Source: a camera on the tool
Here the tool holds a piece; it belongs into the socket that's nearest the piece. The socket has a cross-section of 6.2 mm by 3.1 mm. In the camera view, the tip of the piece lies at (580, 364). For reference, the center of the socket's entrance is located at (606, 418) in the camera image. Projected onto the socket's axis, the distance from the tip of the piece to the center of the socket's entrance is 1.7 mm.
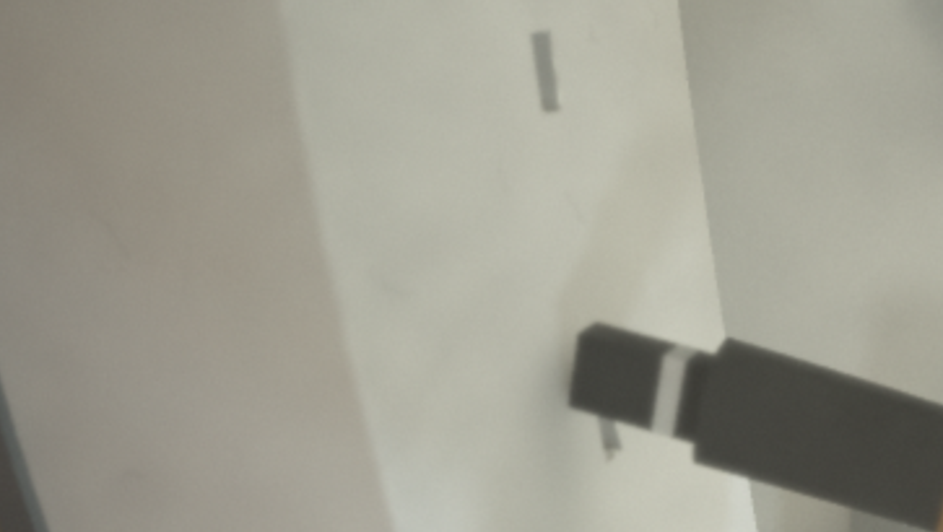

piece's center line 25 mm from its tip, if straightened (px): (914, 334)
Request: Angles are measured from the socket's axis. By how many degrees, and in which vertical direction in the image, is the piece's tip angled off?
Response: 20.2° up
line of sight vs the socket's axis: 64.3 deg
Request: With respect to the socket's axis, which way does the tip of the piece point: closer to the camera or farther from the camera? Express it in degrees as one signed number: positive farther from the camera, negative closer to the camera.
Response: -5.1
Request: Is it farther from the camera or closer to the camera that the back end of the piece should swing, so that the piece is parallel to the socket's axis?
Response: closer
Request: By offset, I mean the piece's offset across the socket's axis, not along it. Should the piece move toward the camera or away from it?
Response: away
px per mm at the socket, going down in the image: 12.5
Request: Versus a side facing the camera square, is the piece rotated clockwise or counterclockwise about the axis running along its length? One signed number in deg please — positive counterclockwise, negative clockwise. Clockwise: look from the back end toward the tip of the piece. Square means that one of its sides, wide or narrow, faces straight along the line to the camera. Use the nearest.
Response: 24.4
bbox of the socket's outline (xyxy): [591, 375, 621, 461]
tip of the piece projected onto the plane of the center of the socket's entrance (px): (560, 366)
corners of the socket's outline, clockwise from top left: (591, 387), (607, 375), (621, 448), (606, 461)
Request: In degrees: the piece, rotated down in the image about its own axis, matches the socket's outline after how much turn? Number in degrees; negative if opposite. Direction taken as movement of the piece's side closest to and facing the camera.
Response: -1.9
